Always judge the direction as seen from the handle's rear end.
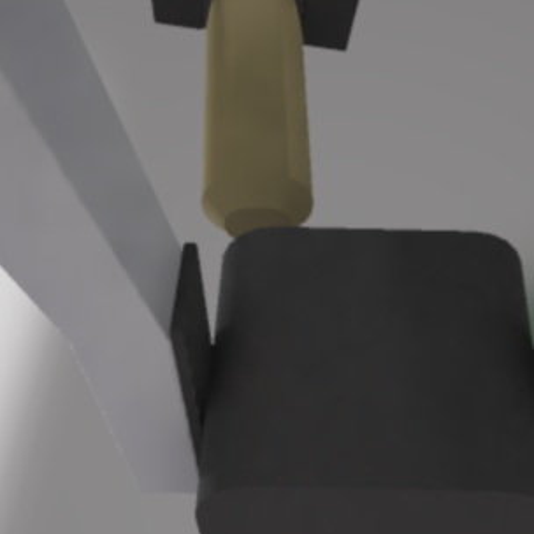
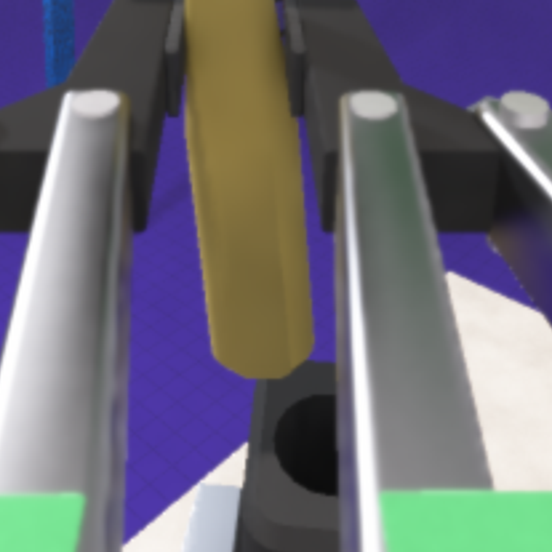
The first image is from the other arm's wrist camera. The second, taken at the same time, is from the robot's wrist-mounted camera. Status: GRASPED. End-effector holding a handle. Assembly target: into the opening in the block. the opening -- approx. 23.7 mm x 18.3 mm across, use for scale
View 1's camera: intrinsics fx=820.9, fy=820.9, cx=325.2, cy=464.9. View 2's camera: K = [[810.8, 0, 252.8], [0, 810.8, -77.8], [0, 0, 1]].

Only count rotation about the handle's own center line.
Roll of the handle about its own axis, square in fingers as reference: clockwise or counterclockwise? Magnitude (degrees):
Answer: 4° clockwise

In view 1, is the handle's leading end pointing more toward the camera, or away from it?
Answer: Toward
